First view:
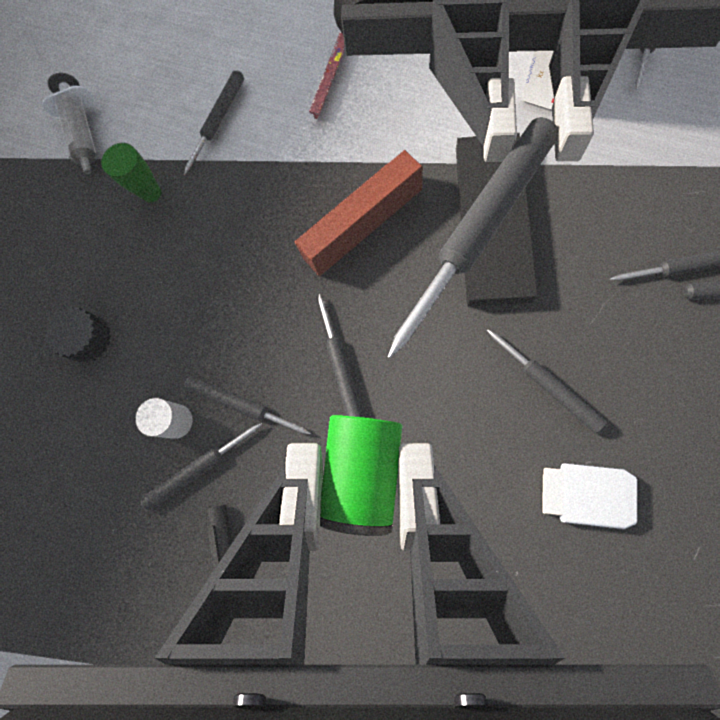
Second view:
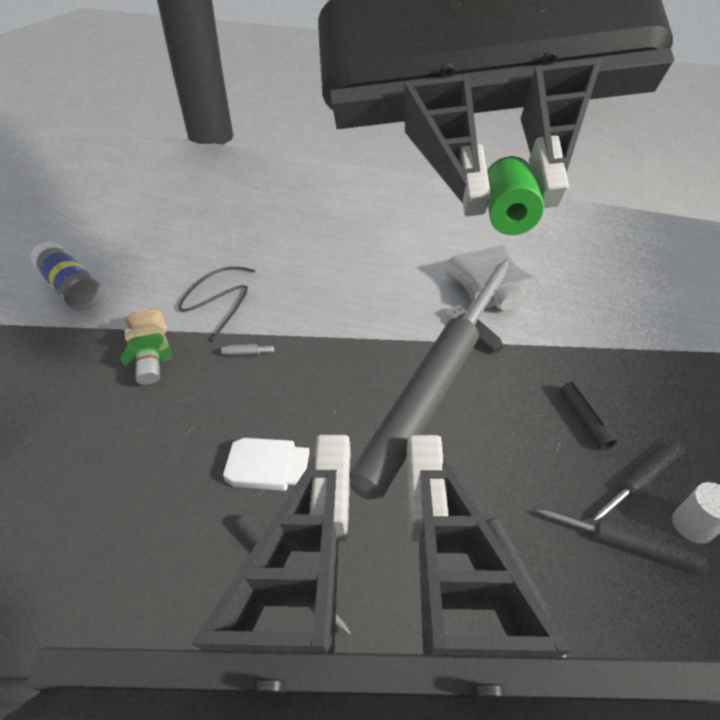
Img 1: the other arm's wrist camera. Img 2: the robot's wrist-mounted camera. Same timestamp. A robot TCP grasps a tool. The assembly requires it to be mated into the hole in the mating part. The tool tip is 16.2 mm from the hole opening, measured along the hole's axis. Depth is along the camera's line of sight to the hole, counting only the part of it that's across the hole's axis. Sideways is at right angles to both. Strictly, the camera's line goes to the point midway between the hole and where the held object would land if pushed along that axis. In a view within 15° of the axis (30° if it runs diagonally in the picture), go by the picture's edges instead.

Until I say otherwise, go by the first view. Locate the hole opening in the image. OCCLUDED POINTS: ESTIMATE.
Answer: (366, 419)
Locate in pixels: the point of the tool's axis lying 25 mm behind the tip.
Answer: (440, 281)
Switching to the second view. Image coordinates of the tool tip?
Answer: (507, 258)
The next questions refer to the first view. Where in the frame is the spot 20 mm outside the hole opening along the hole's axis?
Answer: (375, 334)
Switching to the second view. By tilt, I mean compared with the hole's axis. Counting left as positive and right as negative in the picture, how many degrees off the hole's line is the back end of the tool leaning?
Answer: 28.5°
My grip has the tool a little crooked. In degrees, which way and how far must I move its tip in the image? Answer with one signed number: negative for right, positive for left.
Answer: 28.5°
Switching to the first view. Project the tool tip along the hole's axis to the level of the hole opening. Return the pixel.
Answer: (382, 422)
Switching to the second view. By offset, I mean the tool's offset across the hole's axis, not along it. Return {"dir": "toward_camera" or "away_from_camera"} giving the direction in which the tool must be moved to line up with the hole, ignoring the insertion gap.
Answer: {"dir": "toward_camera"}
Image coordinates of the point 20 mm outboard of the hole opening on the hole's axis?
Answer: (525, 246)
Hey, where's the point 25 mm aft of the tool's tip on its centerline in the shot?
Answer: (473, 313)
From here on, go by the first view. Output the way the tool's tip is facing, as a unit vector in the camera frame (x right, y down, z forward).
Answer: [-0.55, 0.79, -0.26]
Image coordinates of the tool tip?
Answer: (388, 357)
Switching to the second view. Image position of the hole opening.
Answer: (516, 212)
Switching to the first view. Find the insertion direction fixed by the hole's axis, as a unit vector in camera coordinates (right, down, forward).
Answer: [-0.11, 0.98, -0.16]
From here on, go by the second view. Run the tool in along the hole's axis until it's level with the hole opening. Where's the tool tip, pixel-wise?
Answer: (502, 231)
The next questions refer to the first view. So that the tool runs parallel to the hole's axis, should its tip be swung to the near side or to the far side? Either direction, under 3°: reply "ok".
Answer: far side
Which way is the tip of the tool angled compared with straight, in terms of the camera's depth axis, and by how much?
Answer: Toward the camera, 8.9°
